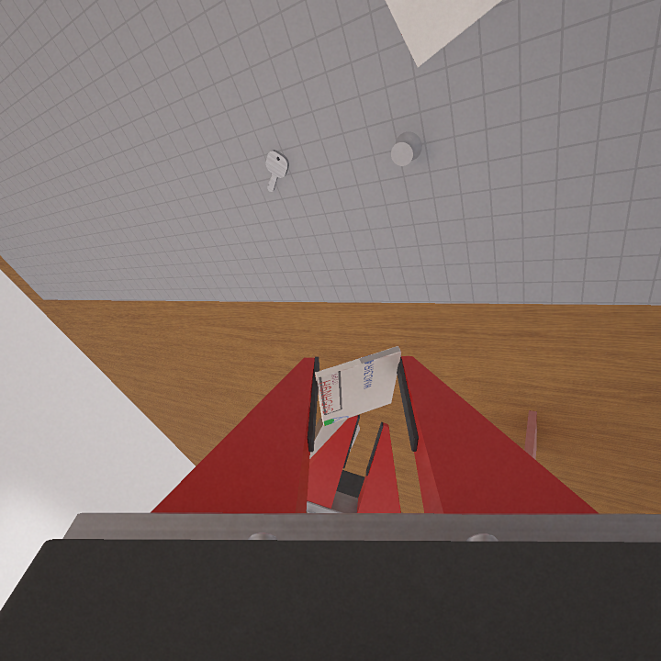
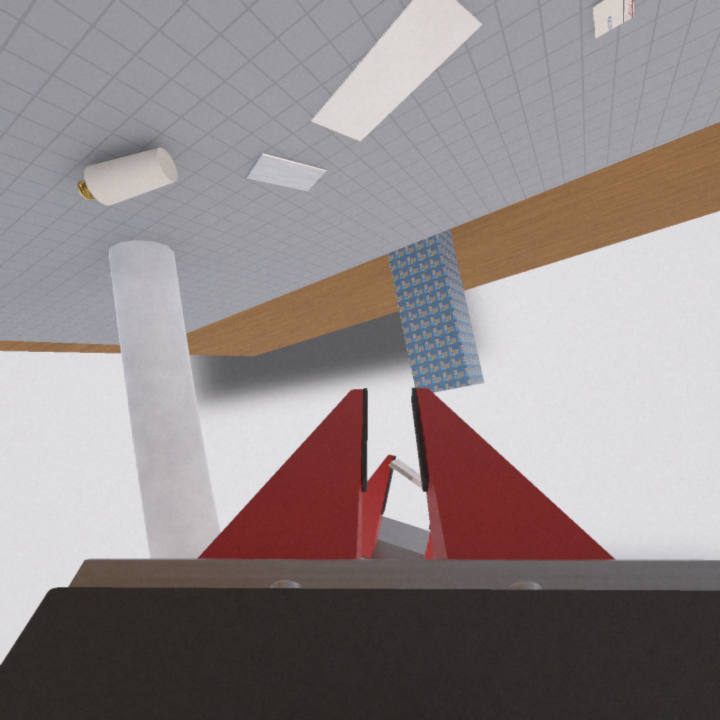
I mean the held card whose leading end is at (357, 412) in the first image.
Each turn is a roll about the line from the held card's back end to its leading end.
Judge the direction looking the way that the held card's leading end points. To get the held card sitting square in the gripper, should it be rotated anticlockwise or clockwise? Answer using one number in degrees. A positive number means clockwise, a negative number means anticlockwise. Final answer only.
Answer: 20

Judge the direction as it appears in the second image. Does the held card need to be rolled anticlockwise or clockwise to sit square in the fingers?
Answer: anticlockwise

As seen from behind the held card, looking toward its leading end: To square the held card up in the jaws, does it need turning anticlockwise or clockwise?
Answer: clockwise

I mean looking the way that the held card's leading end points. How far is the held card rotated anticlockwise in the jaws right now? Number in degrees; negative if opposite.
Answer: 20
